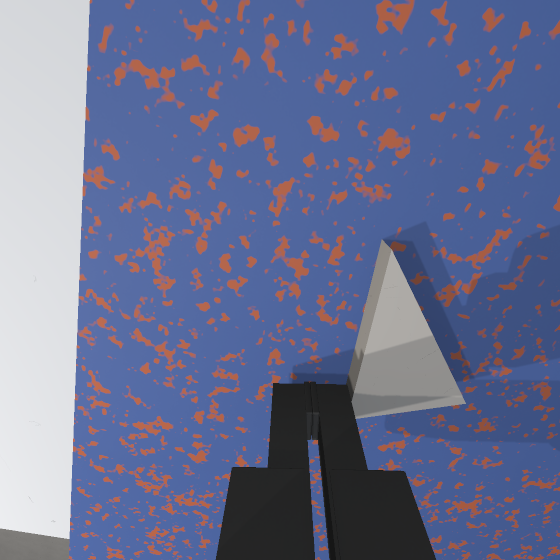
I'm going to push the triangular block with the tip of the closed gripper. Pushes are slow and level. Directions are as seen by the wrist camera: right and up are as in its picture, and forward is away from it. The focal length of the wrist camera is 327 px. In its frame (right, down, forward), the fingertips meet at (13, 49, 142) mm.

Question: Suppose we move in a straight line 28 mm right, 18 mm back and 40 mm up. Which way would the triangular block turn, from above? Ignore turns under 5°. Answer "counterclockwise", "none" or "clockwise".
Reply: clockwise
